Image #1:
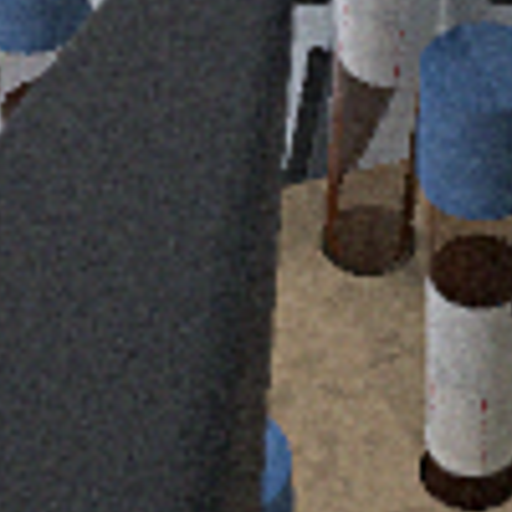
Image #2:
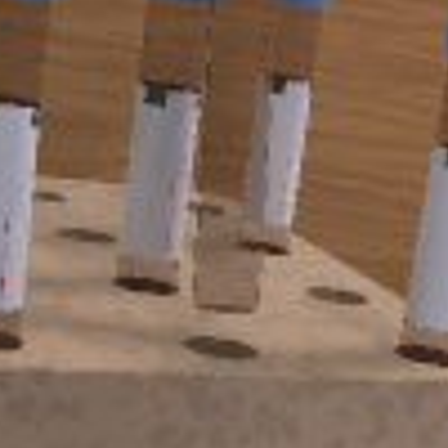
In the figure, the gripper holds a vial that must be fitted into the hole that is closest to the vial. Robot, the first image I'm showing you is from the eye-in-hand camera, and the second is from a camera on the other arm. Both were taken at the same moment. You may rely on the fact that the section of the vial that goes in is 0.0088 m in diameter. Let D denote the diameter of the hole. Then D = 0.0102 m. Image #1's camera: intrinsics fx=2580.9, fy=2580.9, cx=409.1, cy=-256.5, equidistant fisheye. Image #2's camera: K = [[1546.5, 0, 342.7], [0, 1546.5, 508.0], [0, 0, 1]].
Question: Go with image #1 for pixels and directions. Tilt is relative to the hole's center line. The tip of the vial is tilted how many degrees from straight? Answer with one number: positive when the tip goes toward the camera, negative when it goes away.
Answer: -22°
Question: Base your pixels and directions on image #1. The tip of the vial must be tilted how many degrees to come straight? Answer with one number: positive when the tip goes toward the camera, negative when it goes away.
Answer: +22°
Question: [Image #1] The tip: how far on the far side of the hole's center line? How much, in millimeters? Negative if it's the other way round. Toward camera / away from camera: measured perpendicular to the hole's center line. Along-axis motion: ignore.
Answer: -3
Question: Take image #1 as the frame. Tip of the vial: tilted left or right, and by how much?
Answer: Left by 2°
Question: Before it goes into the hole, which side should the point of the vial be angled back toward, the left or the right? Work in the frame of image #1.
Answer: It should be angled back toward the right.
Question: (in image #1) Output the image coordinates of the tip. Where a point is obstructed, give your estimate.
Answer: (367, 231)
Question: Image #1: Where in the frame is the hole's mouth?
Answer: (369, 240)
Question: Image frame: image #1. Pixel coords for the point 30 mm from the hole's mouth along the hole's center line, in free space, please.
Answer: (365, 28)
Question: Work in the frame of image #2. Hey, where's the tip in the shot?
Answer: (225, 308)
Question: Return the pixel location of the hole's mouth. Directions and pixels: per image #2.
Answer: (221, 348)
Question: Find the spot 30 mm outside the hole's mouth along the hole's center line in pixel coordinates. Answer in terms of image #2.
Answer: (252, 116)
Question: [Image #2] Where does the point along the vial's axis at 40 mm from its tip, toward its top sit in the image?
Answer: (243, 8)
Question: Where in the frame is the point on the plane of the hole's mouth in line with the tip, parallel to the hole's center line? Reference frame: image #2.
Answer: (220, 342)
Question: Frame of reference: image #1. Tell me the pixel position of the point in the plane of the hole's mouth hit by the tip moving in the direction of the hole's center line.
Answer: (368, 261)
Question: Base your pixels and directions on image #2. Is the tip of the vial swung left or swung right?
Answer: It's swung right.
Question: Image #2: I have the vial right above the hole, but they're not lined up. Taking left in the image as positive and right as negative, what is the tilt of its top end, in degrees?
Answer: 4°
